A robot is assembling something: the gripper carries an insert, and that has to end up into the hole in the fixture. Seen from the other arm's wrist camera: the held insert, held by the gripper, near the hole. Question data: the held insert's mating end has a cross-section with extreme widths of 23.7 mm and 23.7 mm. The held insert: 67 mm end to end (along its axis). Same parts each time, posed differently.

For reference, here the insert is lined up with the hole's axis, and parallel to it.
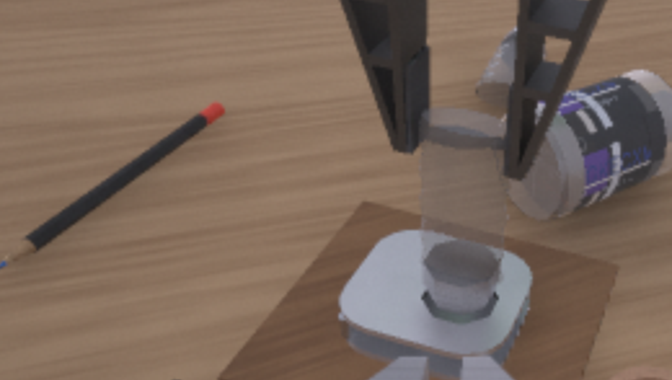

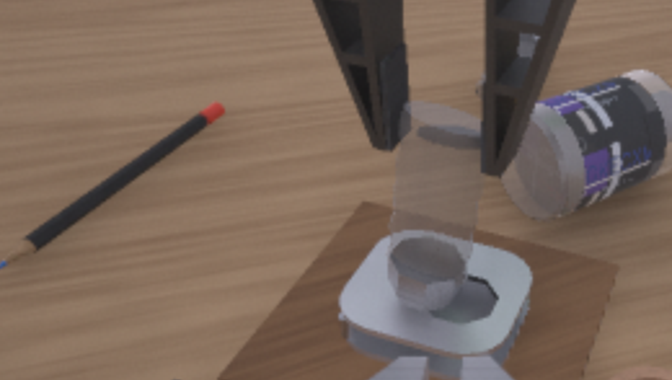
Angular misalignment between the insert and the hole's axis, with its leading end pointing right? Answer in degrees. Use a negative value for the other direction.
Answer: -6
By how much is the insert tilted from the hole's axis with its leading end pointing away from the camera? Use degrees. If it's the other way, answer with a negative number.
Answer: -1
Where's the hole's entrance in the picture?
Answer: (460, 297)

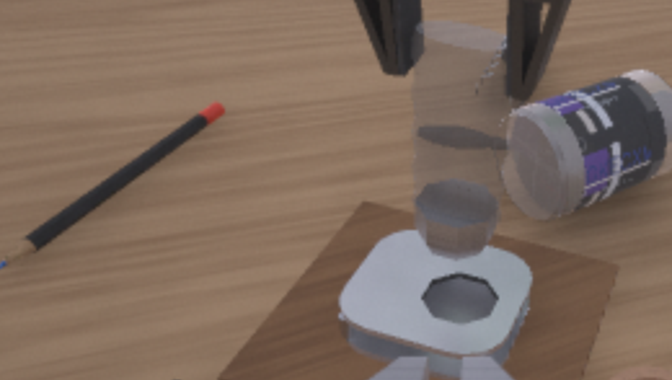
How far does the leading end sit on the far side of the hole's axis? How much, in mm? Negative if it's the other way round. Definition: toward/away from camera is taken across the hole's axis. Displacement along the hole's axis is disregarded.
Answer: -5
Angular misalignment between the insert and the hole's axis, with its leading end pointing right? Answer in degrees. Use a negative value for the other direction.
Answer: -1
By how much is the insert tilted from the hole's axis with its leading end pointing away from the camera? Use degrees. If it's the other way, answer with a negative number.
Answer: 1
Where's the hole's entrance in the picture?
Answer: (460, 297)
